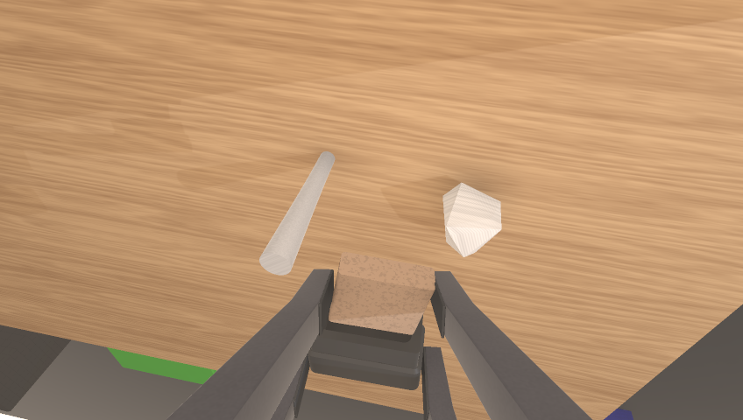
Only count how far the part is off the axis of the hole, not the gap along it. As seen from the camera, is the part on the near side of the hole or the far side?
near
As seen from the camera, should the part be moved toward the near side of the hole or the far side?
far
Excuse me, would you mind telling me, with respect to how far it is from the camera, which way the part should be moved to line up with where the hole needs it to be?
Farther from the camera
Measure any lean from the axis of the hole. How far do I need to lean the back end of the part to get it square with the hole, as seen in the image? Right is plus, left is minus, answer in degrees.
-11°
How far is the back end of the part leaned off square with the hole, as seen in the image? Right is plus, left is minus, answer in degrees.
11°
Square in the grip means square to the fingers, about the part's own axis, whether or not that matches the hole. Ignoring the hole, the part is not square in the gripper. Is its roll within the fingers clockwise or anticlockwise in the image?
Clockwise
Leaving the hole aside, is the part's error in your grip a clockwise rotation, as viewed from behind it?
Yes
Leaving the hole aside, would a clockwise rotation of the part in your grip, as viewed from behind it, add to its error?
Yes
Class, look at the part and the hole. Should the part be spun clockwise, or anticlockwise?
clockwise
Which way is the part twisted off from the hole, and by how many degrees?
Counterclockwise, 7°
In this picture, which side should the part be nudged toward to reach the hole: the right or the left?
It should be nudged toward the left.
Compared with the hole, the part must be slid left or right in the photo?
Left
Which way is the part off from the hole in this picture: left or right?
right
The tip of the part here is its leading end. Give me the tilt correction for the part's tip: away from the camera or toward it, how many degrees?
Toward the camera, 2°
